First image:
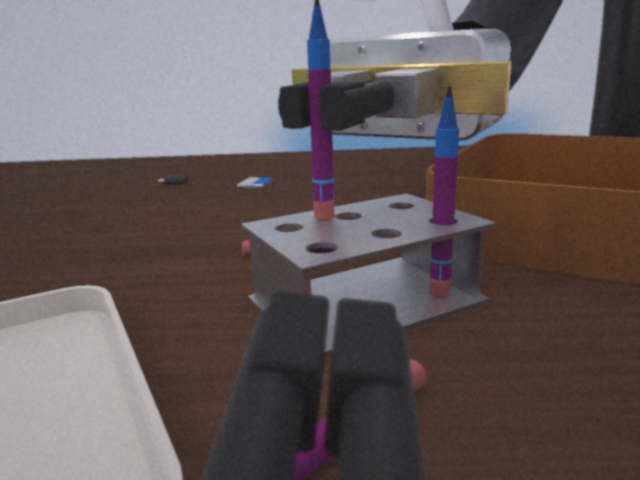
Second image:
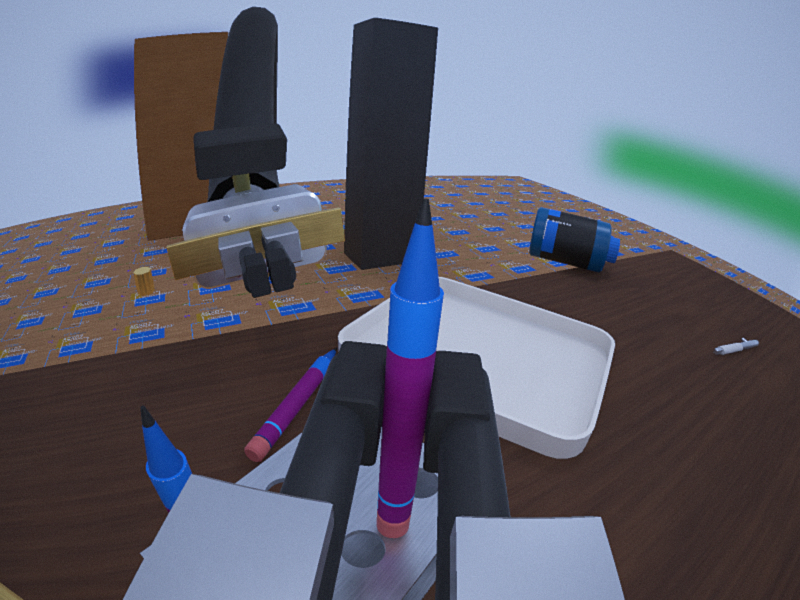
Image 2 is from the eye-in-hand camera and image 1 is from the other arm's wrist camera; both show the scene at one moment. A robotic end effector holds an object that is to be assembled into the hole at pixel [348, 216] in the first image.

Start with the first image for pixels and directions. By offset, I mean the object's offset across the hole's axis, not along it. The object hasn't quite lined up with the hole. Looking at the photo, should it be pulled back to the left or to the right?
It should be pulled back to the right.
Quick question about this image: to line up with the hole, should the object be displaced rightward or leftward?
It should be displaced rightward.
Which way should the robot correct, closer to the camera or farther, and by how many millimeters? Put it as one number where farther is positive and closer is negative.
+3.5 mm
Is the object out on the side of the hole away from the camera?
No
